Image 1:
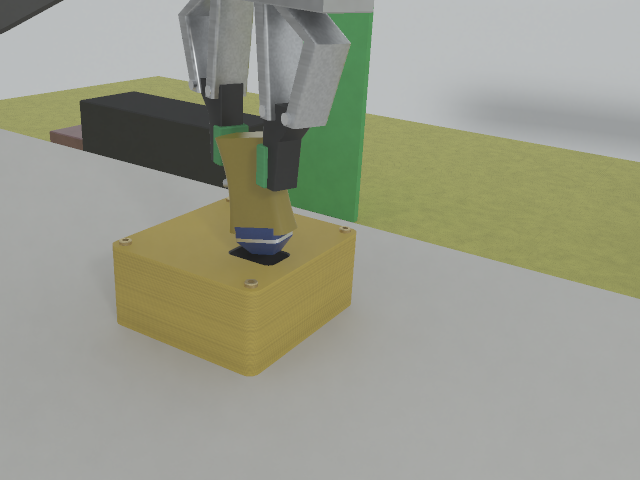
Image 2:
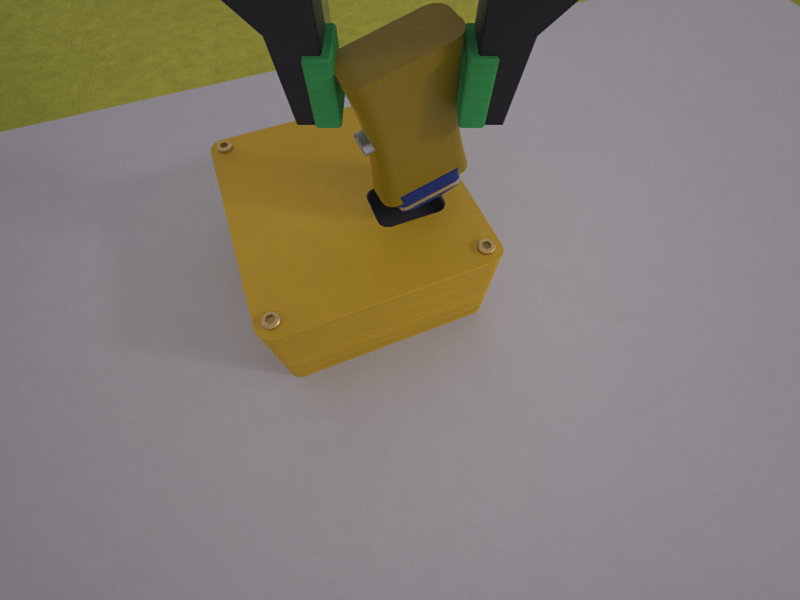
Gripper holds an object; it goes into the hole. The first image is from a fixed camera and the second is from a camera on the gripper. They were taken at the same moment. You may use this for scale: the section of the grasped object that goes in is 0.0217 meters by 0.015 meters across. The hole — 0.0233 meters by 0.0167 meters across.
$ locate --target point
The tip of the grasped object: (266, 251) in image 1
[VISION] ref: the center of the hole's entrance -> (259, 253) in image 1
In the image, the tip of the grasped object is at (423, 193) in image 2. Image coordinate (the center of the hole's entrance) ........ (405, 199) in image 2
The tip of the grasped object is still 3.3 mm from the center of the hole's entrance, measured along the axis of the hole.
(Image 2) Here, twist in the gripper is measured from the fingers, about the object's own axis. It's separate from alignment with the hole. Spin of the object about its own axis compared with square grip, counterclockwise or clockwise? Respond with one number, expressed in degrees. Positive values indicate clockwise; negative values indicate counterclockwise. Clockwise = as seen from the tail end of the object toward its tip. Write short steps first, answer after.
Across its tip, its midline runs from (408, 201) to (438, 185)
Square in the fingers, that would run from (406, 195) to (440, 191)
So it's rolled about 26° counterclockwise
So: -26
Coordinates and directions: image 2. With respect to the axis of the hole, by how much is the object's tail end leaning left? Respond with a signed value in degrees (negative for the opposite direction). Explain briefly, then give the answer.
Tip at (423, 193)
50 mm back along its center line: (396, 48)
If it were straight, that would be at (435, 34)
The difference has a component of 38.1 px left
At about 4.57 px/mm, that's 38.1 / 4.57 = 8.3 mm
Its tail end leans asin(8.3 / 50) = 10° that way, so its tip points right
So: 10
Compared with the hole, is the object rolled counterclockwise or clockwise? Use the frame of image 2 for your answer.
Counterclockwise
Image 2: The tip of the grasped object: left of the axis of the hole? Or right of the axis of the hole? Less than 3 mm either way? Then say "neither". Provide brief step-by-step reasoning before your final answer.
Tip at (423, 193), hole at (405, 199)
Gap along the axis ≈ 3.3 mm
Pushed straight in, it lands at (422, 200)
Its miss has a component of 17.2 px right
Scale that way ≈ 2.9 px/mm
Offset = 17.2 / 2.9 = 5.9 mm
So: Right
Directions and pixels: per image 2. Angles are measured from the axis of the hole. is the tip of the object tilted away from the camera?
yes
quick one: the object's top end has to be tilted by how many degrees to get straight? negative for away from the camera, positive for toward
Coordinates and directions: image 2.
-5°
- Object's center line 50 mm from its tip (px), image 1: (250, 137)
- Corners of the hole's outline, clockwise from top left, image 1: (226, 252), (249, 241), (291, 254), (269, 266)
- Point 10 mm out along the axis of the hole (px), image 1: (259, 232)
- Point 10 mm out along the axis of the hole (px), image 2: (406, 178)
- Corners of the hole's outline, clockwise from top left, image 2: (365, 192), (427, 174), (446, 207), (382, 228)
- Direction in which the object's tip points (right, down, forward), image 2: [0.17, 0.38, 0.91]
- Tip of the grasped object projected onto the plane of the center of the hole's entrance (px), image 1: (266, 258)
